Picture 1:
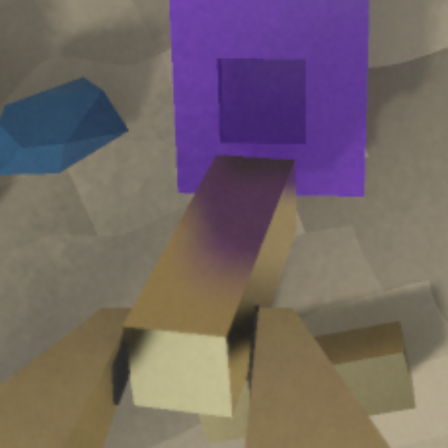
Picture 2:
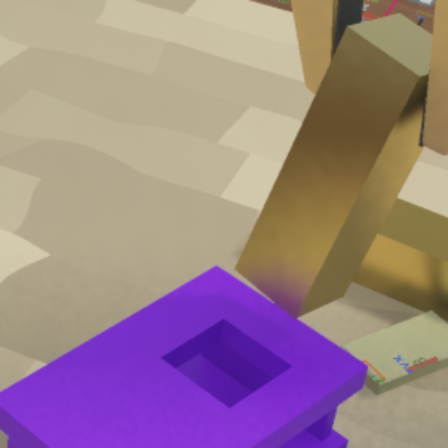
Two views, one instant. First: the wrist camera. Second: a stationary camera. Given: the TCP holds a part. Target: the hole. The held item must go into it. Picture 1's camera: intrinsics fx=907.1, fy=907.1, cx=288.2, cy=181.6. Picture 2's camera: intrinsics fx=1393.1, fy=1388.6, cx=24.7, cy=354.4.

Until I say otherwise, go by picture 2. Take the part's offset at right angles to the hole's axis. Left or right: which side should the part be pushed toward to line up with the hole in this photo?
left

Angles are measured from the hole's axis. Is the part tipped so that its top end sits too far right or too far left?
right

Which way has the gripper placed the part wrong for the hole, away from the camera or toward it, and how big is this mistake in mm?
Away from the camera, 14 mm.

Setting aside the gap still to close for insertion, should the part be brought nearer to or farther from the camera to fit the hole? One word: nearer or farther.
nearer

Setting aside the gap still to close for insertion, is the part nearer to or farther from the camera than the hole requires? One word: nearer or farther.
farther

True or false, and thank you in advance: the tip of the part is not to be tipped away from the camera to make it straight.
False

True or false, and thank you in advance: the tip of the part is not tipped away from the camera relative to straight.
True
